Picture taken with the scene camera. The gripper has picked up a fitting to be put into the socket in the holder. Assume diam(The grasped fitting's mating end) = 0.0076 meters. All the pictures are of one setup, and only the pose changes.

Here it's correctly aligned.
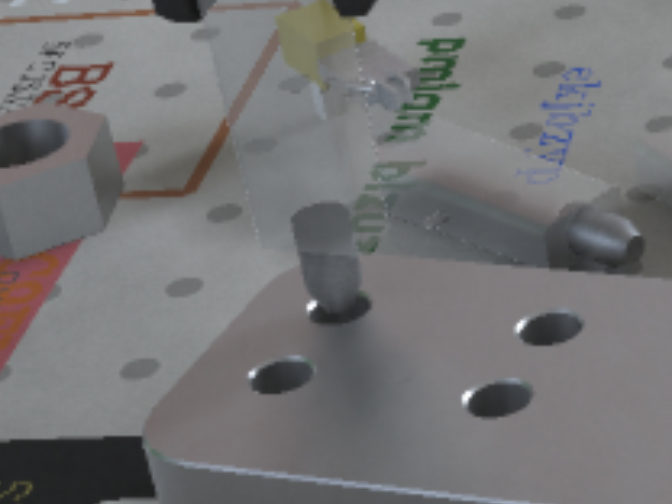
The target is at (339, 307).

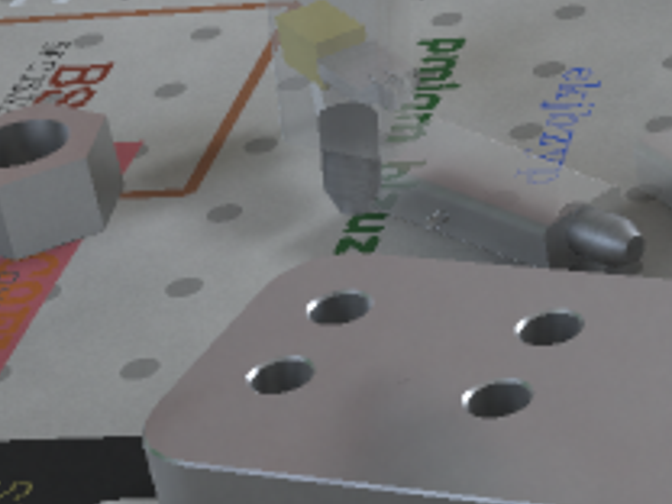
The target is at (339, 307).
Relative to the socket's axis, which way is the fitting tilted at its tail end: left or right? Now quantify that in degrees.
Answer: right, 6°
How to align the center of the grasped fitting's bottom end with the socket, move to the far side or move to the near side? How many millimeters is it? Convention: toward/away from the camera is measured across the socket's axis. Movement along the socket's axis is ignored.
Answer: far side, 2 mm
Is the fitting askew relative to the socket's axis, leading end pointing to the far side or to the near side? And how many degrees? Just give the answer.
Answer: far side, 3°
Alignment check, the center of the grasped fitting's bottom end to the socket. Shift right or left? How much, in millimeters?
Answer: left, 5 mm
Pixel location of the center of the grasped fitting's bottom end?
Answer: (354, 207)

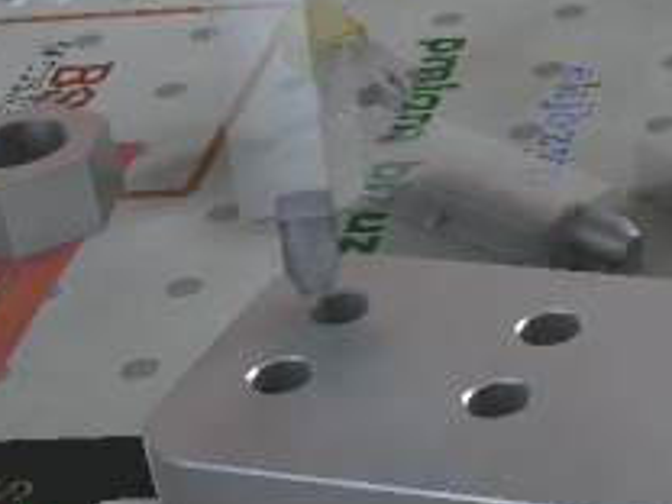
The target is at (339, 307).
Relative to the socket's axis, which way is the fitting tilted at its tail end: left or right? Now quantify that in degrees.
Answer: right, 4°
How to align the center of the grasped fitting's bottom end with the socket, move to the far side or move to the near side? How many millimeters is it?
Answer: near side, 3 mm
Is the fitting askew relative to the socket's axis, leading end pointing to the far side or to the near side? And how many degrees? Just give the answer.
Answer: near side, 23°
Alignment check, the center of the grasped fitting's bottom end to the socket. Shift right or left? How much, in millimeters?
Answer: right, 3 mm
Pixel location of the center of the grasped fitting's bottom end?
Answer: (316, 292)

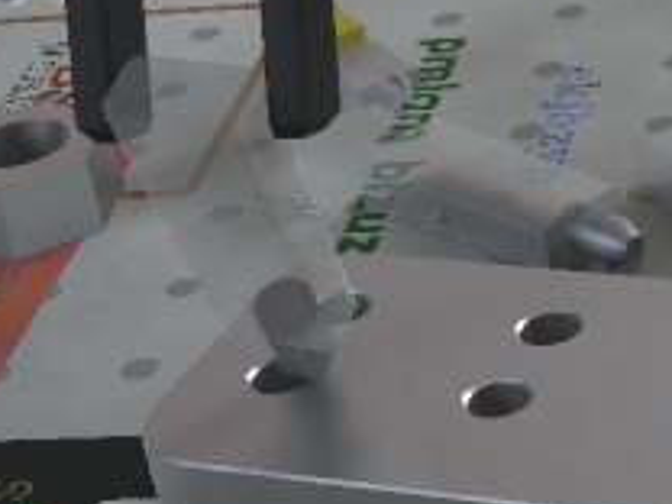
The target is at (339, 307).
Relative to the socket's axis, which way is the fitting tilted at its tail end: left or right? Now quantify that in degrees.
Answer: left, 8°
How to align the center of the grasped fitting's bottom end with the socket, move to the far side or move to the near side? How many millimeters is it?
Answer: far side, 15 mm
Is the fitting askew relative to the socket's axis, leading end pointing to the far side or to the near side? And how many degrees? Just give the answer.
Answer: far side, 19°
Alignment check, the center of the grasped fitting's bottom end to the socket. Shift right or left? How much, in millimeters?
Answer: right, 5 mm
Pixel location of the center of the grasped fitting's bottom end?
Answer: (313, 366)

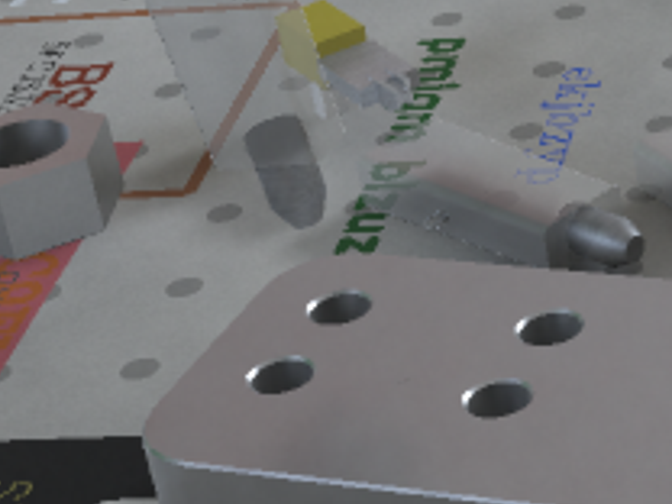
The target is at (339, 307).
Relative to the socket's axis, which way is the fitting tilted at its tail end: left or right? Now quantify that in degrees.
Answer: left, 8°
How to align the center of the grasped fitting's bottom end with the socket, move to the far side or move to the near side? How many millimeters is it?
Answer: far side, 5 mm
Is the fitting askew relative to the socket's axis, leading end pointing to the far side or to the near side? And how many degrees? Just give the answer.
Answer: near side, 3°
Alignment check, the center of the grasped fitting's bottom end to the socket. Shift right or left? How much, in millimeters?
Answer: right, 2 mm
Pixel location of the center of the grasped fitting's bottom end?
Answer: (307, 220)

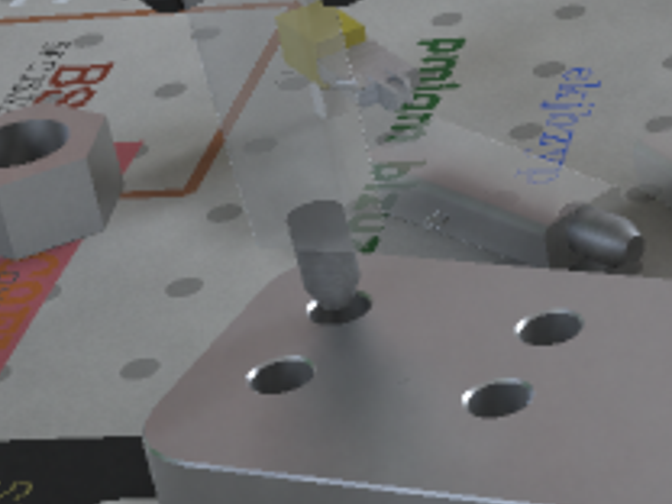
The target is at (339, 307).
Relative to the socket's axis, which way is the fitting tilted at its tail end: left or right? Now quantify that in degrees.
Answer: left, 2°
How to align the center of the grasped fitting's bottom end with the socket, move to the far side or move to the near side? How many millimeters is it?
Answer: 0 mm
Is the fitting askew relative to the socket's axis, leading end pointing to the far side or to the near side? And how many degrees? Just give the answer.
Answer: near side, 1°
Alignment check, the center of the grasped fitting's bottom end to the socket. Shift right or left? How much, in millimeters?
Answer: 0 mm
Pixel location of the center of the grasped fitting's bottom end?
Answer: (337, 301)

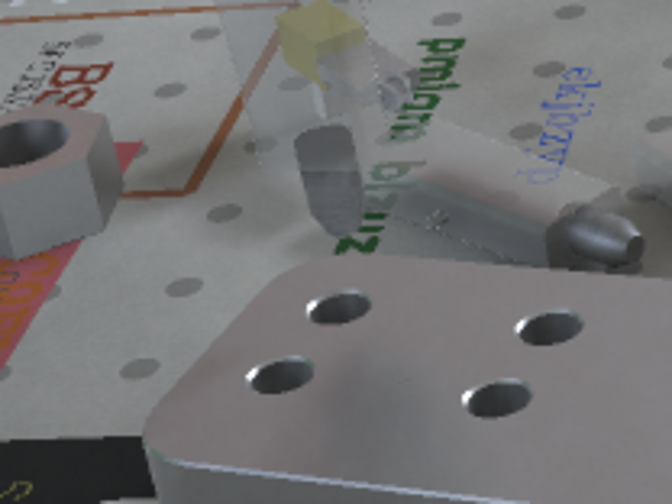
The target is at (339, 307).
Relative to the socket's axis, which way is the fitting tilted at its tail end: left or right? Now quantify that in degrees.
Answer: left, 2°
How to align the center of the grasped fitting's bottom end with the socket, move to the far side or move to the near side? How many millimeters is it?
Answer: near side, 1 mm
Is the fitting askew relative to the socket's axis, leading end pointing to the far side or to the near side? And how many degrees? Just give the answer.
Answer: near side, 5°
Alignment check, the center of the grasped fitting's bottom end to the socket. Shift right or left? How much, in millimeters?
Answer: left, 3 mm
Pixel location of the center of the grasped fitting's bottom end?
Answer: (344, 229)

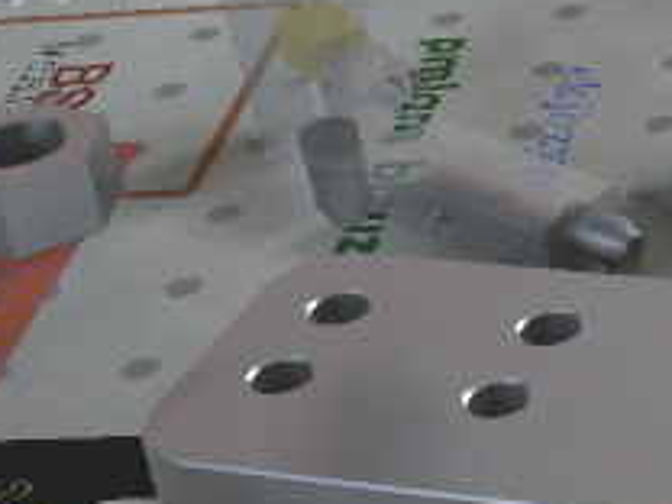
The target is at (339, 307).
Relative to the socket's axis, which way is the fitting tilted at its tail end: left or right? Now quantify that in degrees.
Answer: left, 2°
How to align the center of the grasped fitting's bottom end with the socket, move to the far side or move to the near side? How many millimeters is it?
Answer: near side, 1 mm
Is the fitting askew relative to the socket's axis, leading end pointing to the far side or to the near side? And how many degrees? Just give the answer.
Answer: near side, 1°
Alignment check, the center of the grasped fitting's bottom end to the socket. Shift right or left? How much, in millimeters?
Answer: left, 4 mm
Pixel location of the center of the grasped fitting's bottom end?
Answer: (349, 220)
